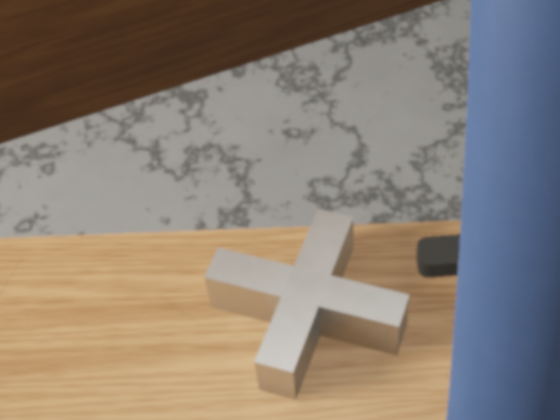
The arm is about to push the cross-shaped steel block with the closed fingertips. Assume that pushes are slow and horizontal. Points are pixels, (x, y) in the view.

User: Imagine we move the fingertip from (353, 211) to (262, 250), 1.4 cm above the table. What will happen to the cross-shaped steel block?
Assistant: It slides, and turns counterclockwise by about 30° (seen from above).
